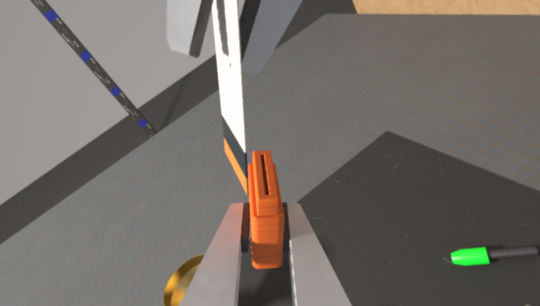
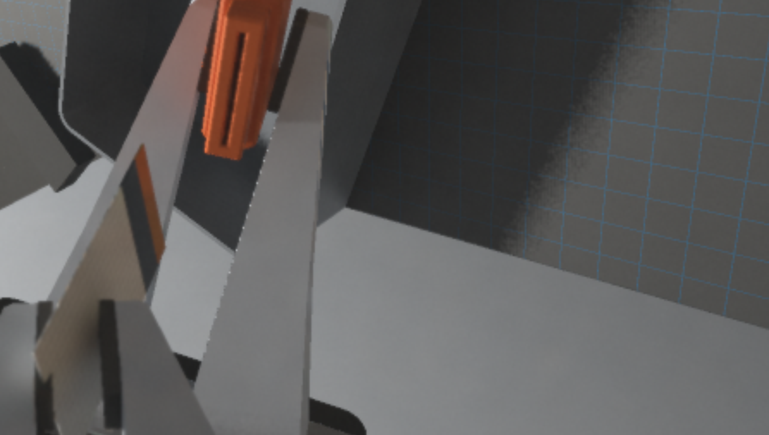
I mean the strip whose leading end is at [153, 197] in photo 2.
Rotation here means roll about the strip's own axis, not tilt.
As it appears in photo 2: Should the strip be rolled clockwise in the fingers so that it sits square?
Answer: Yes
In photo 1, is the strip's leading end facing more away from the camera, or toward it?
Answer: Away
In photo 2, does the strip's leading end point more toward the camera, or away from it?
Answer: Away
